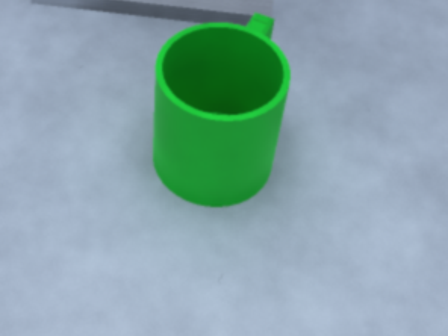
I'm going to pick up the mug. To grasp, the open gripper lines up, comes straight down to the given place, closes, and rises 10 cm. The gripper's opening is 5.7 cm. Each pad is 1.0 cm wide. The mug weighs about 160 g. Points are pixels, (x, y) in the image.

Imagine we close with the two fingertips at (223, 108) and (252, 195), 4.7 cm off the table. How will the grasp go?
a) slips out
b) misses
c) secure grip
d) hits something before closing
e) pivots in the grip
c
